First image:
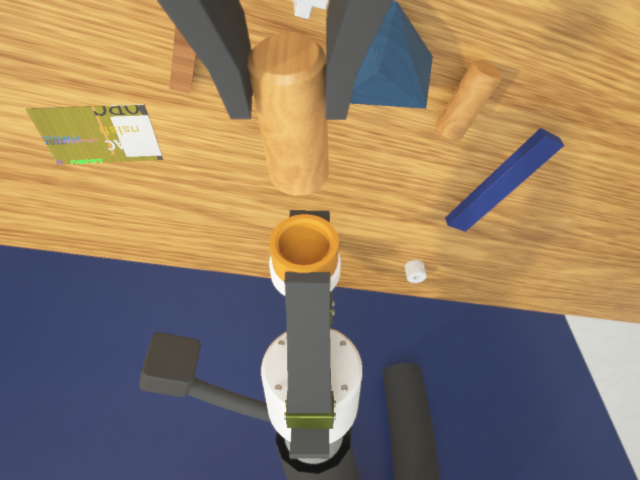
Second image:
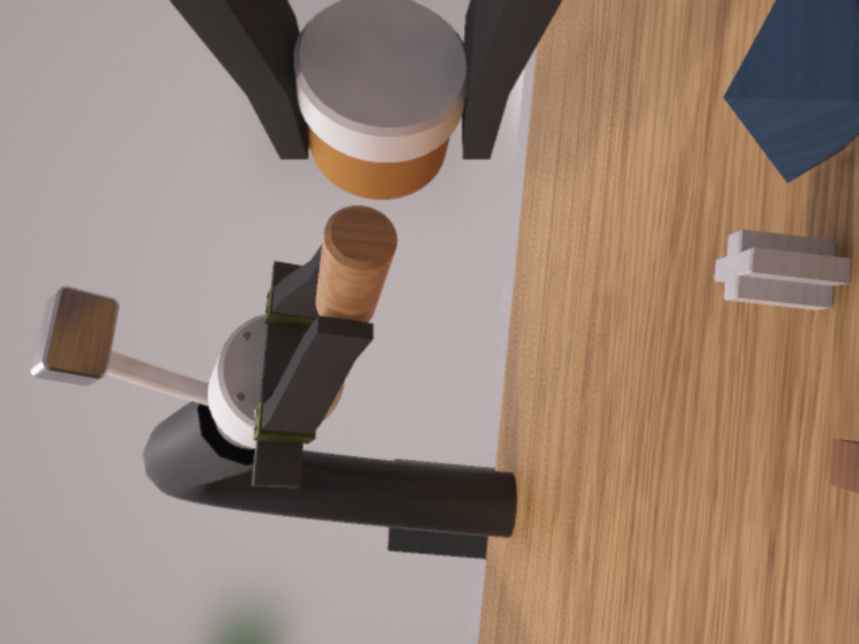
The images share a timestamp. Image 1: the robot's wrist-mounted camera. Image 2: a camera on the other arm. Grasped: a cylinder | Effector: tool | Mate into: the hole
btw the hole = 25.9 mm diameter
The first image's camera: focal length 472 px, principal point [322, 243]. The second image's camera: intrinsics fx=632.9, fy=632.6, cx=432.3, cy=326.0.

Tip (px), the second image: [361, 233]
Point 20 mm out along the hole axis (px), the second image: [375, 183]
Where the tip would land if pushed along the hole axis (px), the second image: [365, 139]
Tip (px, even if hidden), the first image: [299, 174]
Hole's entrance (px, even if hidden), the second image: [378, 140]
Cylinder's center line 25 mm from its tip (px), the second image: [353, 268]
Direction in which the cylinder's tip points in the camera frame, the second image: [0.21, -0.37, -0.91]
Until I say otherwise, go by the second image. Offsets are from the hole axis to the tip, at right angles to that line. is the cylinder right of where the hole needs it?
no
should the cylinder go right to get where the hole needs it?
yes
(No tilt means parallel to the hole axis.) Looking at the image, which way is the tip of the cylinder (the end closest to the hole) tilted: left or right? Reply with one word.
right
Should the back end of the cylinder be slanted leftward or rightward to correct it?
It should be slanted rightward.
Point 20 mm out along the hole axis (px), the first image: [302, 215]
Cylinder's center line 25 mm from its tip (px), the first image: [294, 130]
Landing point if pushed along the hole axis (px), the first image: [303, 246]
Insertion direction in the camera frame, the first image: [0.00, 0.60, 0.80]
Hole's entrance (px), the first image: [304, 241]
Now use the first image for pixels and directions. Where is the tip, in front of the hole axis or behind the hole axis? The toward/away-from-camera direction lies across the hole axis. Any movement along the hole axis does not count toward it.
In front
